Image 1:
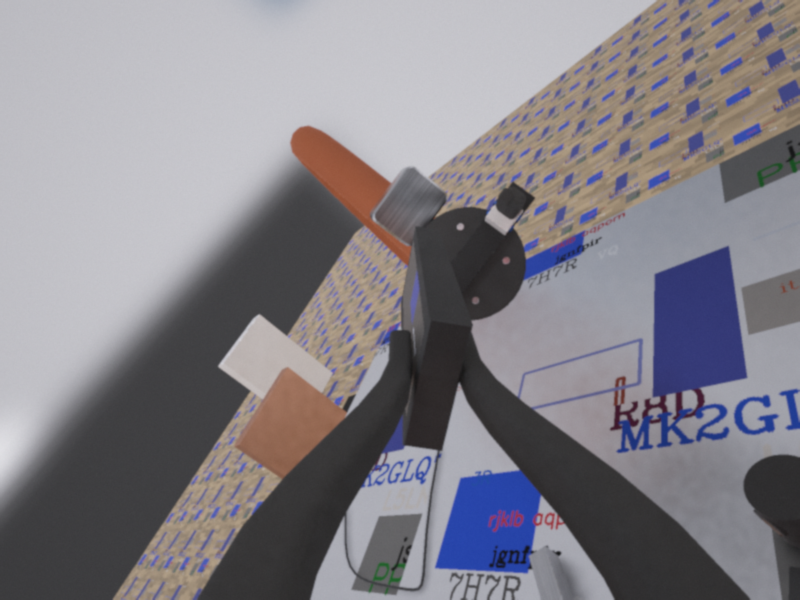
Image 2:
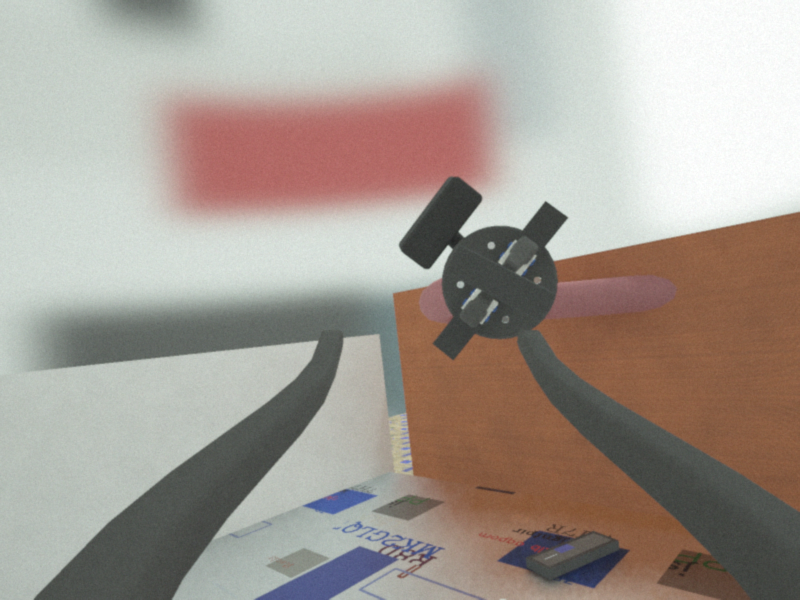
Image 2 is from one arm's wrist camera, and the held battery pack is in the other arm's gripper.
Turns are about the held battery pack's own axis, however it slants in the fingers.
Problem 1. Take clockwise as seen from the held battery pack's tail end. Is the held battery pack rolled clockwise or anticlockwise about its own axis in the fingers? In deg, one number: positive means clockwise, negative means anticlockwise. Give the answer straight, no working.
10

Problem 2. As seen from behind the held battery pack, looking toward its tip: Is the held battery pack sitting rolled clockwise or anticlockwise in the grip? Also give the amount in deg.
10° clockwise

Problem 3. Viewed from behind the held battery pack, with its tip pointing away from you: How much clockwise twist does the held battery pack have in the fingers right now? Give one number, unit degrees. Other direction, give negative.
10

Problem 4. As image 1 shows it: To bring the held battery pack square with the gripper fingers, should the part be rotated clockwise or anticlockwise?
Anticlockwise
